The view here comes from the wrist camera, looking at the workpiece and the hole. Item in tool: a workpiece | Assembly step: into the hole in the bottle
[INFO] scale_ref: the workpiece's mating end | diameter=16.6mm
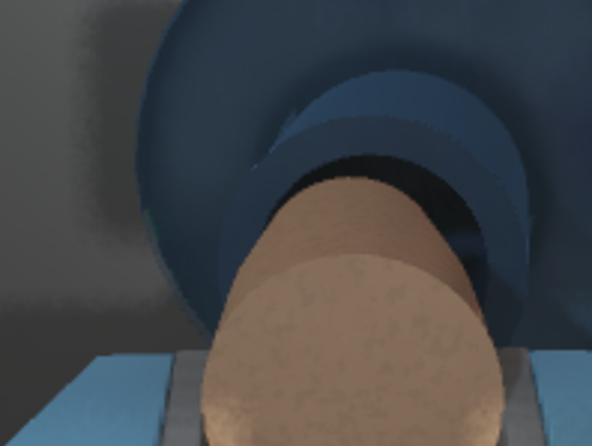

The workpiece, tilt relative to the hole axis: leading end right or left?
left
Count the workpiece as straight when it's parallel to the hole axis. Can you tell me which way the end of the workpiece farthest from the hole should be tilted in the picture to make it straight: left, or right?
Left
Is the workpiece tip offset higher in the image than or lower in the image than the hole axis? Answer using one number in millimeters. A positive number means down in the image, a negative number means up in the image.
-0.4
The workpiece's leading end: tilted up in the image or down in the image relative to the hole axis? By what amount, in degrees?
up, 4°
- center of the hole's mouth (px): [372, 269]
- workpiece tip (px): [350, 266]
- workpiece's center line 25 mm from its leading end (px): [352, 387]
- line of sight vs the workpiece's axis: 16°
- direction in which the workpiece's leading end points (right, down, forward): [-0.01, -0.15, 0.99]
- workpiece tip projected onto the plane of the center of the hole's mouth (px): [352, 263]
